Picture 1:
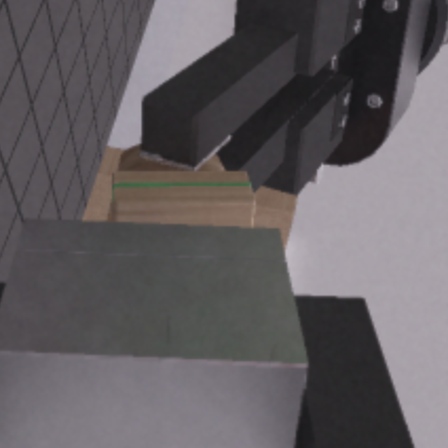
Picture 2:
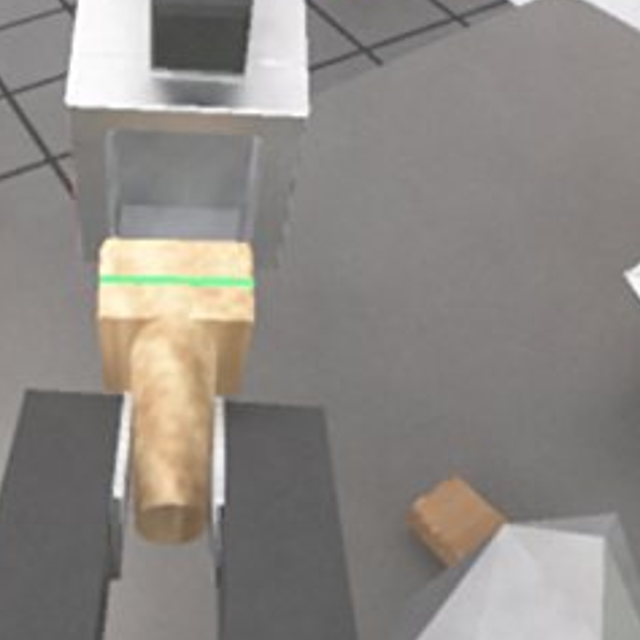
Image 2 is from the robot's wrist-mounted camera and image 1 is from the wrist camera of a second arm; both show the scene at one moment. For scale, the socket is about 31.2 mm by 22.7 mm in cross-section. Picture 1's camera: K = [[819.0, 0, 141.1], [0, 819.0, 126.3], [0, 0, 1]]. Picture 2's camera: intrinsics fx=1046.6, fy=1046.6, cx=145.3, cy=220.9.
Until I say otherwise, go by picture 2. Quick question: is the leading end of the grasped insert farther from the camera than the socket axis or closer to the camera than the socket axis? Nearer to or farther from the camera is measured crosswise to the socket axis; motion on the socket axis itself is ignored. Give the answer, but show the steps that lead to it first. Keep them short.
Picture 2: leading end at (174, 284), socket at (182, 196)
Picture 1: leading end at (183, 243), socket at (148, 303)
Let g be the gap along the axis, d the offset away from picture 2's camera, and s the offset to the right in picture 2
s ≈ -0.6 mm
In picture 2 it looks 13.0 mm out along the axis: 0.81 g + 0.58 d = 13.0
In picture 1 it looks 6.6 mm across the axis (right is positive): -1.0 d = 6.6
Solving: g = 20.8 mm, d = -6.6 mm
=> closer
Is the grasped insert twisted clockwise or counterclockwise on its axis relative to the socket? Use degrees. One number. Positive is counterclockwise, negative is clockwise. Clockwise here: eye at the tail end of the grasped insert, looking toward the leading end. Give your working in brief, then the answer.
Across its leading end, its midline runs from (108, 282) to (240, 286)
Matched to the socket, that would run from (108, 282) to (240, 286)
So it's rolled about 0°
=> 0
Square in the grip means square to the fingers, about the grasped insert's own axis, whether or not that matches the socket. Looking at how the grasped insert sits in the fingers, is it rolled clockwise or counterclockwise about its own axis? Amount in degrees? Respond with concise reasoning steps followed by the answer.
Across its leading end, its midline runs from (108, 282) to (240, 286)
Square in the fingers, that would run from (108, 282) to (240, 285)
So it's rolled about 0°
=> 0°
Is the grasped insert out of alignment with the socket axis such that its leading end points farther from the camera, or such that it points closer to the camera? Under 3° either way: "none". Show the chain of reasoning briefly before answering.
Leading end at (174, 284)
30 mm back along its center line: (171, 487)
If it were straight, that would be at (165, 480)
The difference has a component of 7.3 px farther from the camera
At about 2.66 px/mm, that's 7.3 / 2.66 = 2.7 mm
Its tail end leans asin(2.7 / 30) = 5° that way, so its leading end points closer to the camera
=> closer
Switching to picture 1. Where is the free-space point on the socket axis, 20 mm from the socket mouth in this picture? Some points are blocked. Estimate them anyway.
(151, 241)
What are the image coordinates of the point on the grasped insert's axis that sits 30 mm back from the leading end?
(170, 168)
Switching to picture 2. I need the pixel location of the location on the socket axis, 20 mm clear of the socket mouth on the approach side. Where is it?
(177, 302)
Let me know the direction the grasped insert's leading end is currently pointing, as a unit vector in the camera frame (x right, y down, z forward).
[0.03, -0.88, 0.48]
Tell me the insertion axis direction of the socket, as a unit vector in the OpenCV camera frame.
[0.06, -0.83, 0.56]
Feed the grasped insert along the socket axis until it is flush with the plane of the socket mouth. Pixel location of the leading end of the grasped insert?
(180, 172)
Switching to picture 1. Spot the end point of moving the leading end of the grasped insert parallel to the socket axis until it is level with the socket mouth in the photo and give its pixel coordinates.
(184, 307)
